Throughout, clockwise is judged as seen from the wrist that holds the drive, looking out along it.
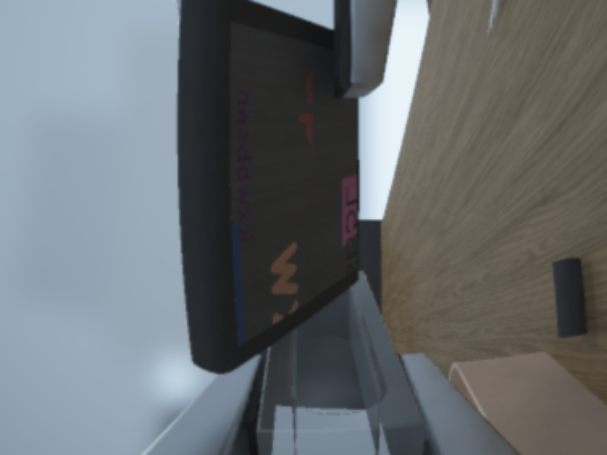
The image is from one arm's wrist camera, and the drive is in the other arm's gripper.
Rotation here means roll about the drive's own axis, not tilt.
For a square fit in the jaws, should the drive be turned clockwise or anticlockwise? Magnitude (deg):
30.9° anticlockwise
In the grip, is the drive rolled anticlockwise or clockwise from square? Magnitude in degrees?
30.9° clockwise
